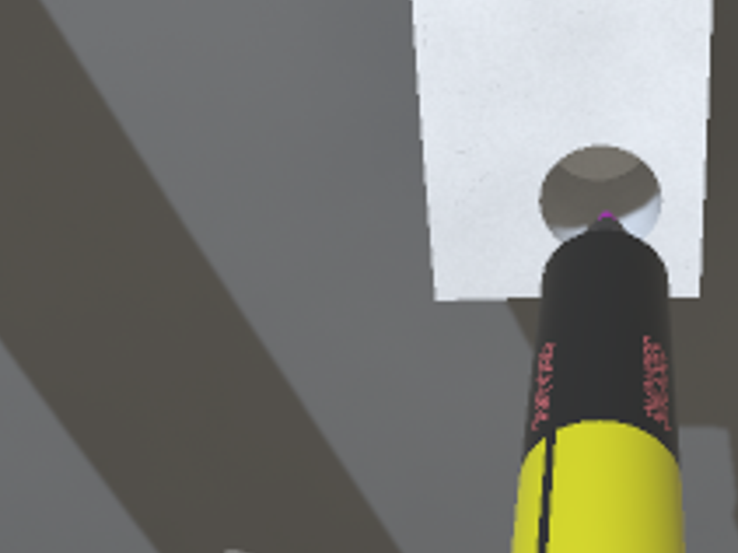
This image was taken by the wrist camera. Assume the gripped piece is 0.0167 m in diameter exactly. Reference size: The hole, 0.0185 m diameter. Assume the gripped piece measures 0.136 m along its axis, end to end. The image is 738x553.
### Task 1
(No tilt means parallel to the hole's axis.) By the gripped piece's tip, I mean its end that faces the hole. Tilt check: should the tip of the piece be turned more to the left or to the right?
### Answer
left
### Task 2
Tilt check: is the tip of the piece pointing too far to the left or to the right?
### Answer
right
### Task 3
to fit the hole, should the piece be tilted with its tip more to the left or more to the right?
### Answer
left
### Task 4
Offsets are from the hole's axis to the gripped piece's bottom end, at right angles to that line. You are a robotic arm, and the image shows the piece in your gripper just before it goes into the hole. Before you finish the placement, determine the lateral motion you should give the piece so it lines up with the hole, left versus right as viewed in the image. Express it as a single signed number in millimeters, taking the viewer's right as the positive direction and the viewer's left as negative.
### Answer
-0.8 mm
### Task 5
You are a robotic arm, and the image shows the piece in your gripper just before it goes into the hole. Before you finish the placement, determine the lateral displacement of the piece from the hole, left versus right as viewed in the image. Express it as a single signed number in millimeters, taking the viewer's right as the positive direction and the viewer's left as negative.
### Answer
+0.8 mm
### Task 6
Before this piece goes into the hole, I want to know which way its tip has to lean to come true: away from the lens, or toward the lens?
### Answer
Away from the lens
